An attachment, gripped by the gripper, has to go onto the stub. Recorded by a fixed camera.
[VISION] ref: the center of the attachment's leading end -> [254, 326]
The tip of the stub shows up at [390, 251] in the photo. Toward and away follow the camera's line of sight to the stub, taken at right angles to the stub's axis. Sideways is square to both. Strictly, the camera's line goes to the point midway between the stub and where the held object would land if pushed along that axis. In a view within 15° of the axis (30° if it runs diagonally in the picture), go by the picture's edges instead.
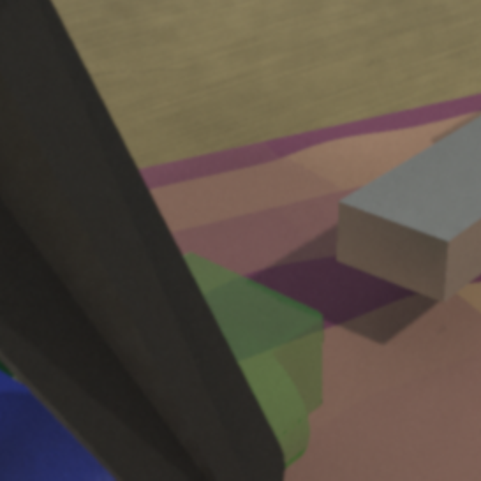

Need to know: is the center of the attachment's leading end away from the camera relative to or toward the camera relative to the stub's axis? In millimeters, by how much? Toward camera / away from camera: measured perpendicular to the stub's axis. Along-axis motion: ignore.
Away, 1.8 mm

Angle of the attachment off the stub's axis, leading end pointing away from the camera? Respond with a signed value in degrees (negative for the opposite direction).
-3.7

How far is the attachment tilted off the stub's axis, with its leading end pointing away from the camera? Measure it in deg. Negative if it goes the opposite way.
-3.7

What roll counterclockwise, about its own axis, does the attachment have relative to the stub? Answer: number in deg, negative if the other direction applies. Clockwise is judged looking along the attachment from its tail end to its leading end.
-0.2
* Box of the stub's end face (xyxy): [336, 201, 448, 302]
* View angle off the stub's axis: 42.7°
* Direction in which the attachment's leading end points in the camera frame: [0.60, -0.30, 0.74]
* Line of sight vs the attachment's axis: 52.8°

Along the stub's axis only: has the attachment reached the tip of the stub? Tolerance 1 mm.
No
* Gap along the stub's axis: 28.6 mm
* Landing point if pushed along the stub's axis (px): [376, 245]
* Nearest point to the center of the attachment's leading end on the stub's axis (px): [269, 333]
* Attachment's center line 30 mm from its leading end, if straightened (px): [90, 436]
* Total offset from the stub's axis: 2.6 mm
